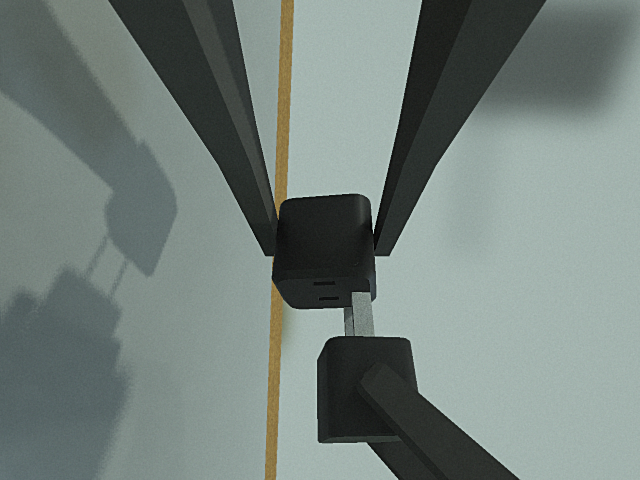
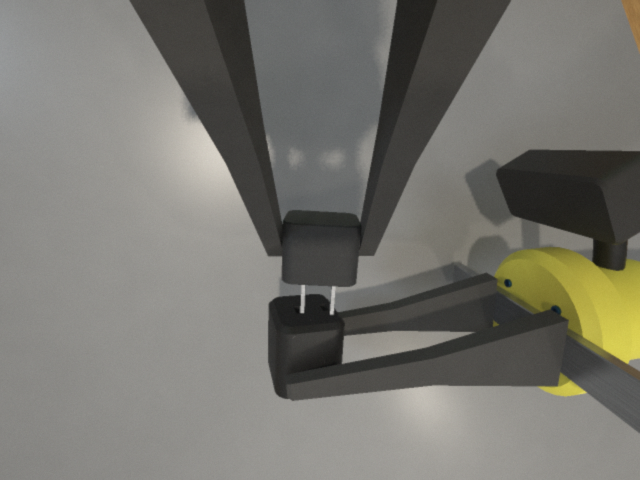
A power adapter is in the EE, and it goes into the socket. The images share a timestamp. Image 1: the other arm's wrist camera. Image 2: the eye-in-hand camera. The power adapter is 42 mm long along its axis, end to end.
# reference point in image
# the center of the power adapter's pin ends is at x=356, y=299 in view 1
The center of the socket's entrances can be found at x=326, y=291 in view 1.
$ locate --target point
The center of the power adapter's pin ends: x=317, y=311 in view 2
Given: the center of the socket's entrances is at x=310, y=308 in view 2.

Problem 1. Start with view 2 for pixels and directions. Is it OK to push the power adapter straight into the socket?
Not yet. Swing the power adapter's tail end 2° away from the camera, pivoting on its leading end. Roll it 16° counterclockwise, as seen from its tail end. Move the power adapter 2.8 mm left and 10.1 mm away from the camera. Then guide it straight in.
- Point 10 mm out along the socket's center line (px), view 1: x=326, y=318
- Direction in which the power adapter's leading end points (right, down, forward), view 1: [-0.02, -0.84, 0.55]
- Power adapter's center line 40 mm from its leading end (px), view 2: x=322, y=222
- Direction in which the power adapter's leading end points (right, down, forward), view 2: [-0.06, 0.96, 0.29]
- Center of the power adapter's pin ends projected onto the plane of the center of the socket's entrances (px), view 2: x=316, y=318
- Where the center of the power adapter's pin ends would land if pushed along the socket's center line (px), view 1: x=355, y=290
